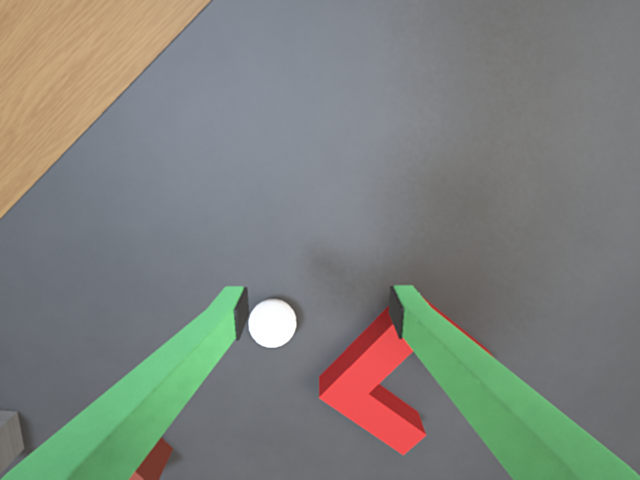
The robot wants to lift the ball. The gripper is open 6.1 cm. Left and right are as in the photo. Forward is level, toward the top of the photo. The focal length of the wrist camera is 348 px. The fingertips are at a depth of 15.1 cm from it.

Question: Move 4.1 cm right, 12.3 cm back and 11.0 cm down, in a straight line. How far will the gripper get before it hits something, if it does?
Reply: About 16.7 cm
